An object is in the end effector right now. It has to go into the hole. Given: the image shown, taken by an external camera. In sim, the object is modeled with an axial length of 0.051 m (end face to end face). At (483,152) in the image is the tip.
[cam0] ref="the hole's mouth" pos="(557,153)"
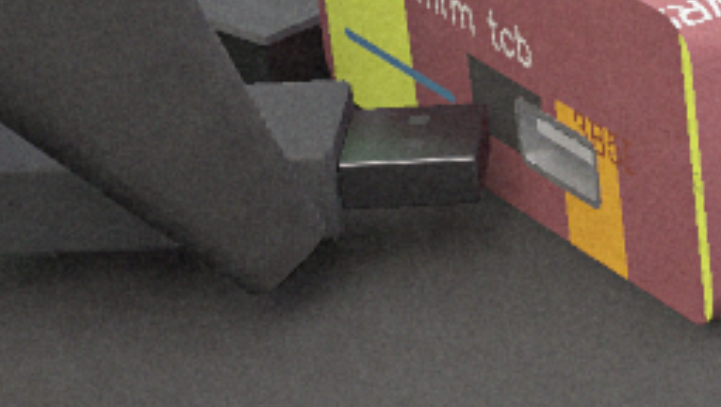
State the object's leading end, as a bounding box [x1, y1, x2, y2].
[475, 101, 491, 204]
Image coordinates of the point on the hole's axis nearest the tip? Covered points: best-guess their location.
(512,167)
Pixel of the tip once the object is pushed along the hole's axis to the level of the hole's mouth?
(528,137)
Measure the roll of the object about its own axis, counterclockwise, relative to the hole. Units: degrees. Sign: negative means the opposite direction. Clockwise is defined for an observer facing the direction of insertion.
-0.1
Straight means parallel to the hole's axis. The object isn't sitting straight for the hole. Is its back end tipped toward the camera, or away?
Away
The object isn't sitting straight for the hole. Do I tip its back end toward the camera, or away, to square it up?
Toward
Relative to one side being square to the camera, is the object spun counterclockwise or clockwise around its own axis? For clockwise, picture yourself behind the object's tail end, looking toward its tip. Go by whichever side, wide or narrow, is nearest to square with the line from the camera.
clockwise
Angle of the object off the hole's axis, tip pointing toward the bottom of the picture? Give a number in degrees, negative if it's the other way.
15.3
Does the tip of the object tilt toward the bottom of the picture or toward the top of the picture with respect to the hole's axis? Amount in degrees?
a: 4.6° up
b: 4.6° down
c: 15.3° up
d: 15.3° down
d
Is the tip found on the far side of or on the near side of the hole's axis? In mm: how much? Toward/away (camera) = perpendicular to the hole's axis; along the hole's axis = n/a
5 mm to the far side
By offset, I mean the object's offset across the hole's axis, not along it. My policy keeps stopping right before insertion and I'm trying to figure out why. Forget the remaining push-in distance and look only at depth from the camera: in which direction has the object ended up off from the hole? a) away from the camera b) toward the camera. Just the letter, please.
a
